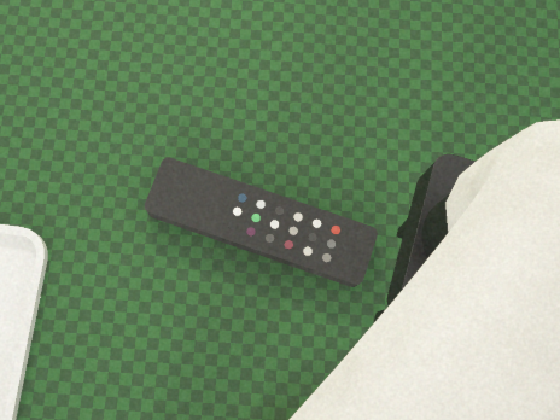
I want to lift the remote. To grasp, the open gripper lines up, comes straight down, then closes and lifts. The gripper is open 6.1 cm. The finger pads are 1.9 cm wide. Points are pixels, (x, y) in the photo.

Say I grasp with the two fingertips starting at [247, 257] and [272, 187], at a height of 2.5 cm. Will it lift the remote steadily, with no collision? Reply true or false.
false
